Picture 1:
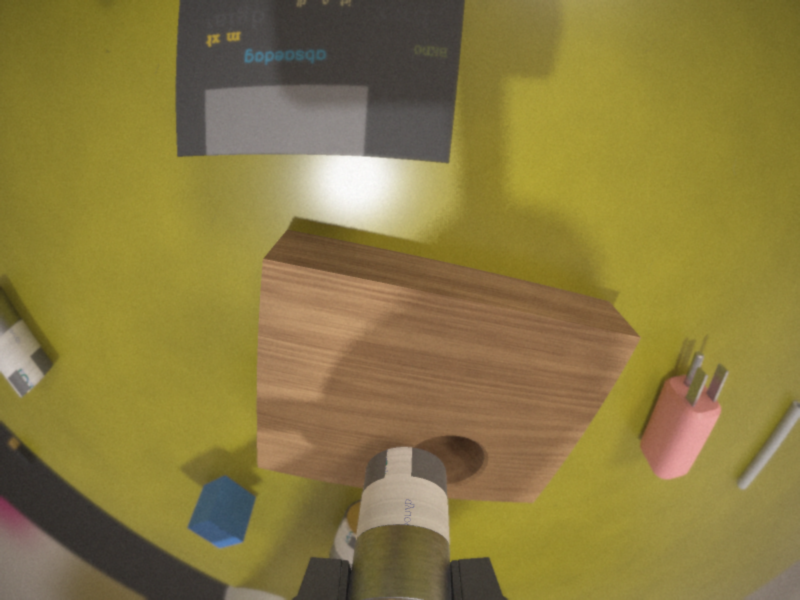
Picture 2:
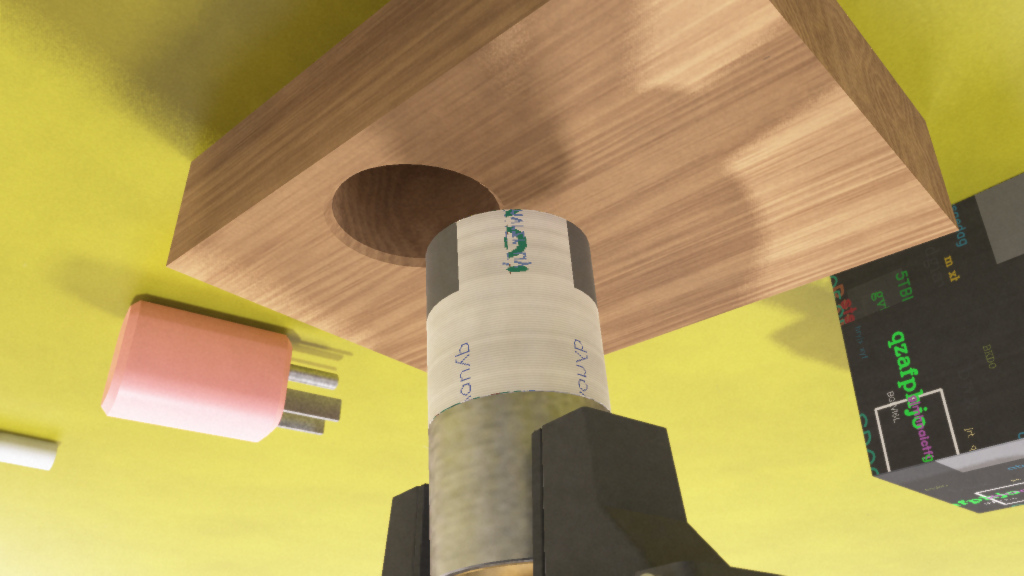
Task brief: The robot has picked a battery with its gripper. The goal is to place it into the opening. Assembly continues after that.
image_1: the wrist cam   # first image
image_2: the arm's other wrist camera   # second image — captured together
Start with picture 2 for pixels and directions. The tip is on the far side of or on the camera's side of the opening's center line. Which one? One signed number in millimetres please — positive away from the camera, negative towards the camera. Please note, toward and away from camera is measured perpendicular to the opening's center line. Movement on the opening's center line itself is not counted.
-7.8
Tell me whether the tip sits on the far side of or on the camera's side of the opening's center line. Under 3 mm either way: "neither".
Camera's side
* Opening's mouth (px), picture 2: [416, 220]
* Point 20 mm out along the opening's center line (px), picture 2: [409, 324]
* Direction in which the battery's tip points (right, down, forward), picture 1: [0.05, -0.42, 0.91]
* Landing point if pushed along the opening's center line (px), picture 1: [405, 448]
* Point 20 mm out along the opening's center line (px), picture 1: [450, 510]
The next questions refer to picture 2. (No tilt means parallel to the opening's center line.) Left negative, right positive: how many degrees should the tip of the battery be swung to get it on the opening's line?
3.9°
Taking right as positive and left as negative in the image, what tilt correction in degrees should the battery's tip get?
3.9°
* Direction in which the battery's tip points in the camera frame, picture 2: [-0.06, -0.86, 0.50]
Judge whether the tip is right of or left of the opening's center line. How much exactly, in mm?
Right, 15.2 mm
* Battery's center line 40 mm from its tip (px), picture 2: [525, 505]
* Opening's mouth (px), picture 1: [445, 464]
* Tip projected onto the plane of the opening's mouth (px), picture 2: [508, 198]
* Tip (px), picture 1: [405, 473]
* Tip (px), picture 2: [507, 254]
